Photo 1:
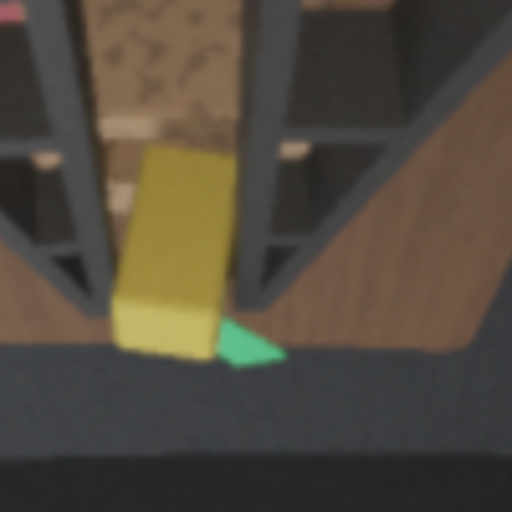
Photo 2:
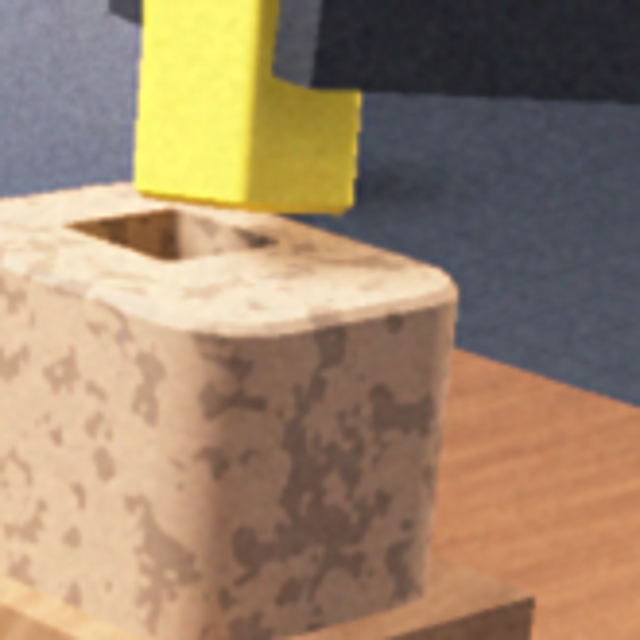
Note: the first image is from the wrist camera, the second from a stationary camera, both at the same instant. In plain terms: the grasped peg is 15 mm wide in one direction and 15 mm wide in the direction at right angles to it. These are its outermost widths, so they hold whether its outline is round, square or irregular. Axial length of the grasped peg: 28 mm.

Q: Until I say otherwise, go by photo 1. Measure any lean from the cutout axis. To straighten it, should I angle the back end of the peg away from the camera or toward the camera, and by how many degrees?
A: Away from the camera, 7 degrees
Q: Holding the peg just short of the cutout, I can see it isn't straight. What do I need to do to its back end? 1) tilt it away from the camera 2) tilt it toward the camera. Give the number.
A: 1
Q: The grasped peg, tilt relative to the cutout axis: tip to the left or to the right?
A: Right
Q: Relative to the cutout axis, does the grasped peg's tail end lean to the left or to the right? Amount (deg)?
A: 8° left
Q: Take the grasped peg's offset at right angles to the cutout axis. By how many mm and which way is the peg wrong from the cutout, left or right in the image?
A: 6.2 mm right
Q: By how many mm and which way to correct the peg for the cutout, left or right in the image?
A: 6.2 mm left
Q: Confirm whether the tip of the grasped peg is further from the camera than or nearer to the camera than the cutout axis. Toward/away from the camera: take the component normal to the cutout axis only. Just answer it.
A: Nearer
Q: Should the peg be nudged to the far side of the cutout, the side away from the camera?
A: Yes
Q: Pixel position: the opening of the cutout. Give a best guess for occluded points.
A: [153, 161]
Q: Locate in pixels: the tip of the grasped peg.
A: [194, 175]
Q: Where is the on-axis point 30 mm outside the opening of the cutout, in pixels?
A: [147, 340]
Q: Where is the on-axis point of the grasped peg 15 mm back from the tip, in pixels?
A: [178, 257]
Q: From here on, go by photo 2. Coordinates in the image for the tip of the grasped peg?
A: [242, 206]
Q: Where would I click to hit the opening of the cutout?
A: [171, 234]
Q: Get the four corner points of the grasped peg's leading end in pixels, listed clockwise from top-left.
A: [140, 198], [242, 201], [343, 214], [242, 212]
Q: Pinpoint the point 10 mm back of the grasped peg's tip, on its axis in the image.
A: [250, 94]
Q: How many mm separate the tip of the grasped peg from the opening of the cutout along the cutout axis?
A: 3.7 mm
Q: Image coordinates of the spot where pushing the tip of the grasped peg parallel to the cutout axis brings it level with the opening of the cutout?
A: [239, 246]
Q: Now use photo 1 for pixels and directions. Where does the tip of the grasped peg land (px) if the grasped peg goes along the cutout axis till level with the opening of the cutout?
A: [194, 154]
